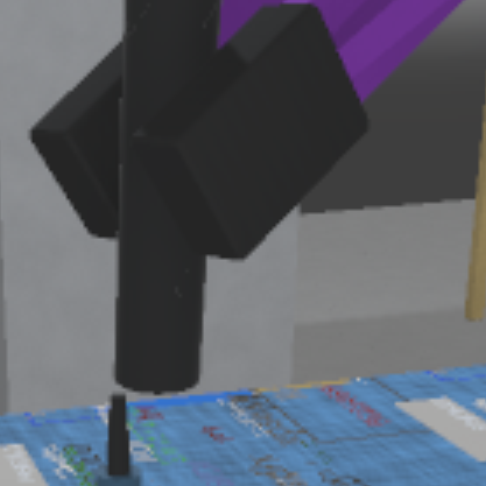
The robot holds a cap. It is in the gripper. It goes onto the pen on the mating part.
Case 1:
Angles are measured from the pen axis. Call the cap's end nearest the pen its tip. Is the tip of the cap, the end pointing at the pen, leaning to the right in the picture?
No
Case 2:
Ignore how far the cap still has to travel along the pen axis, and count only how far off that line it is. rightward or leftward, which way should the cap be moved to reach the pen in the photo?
leftward
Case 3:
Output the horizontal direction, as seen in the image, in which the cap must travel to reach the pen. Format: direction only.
left
